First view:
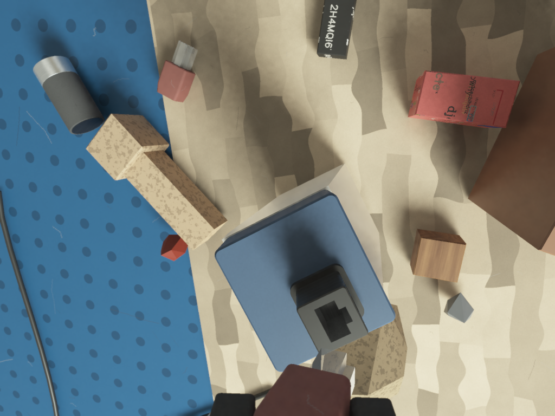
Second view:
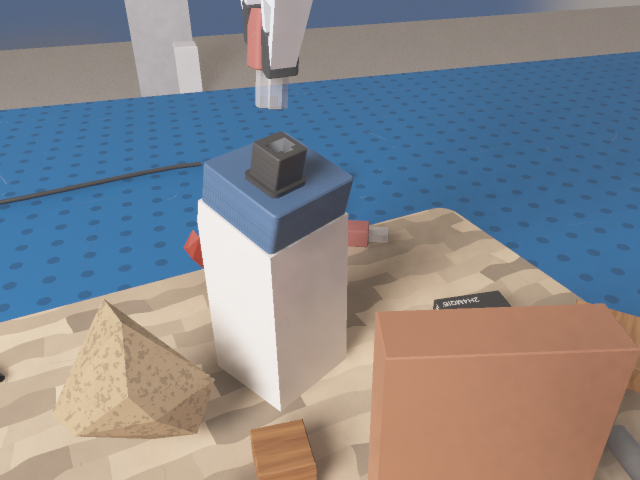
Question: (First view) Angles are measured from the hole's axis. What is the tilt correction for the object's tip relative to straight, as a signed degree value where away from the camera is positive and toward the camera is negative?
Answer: -6.5°
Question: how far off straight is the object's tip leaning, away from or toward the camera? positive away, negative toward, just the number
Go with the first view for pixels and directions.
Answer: +6.5°
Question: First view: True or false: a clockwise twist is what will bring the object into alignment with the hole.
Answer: False
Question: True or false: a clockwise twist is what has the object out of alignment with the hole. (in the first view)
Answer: True
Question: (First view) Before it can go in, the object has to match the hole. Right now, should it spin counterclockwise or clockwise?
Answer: counterclockwise
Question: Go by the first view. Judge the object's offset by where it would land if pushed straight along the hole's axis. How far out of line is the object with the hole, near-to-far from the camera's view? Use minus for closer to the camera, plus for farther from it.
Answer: +5.0 mm
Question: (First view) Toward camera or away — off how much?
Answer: 5.0 mm away from the camera.
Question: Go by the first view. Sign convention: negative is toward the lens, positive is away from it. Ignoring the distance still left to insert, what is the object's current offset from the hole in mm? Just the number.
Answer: 5.0
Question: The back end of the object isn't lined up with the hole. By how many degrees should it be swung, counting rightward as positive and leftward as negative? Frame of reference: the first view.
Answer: +19.6°
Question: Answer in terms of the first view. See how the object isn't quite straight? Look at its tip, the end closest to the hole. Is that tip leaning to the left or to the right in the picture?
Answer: Right
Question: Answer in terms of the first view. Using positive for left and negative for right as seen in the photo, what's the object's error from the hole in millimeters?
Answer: +3.0 mm
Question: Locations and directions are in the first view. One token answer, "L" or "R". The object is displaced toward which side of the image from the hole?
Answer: L
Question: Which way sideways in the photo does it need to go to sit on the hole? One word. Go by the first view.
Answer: right
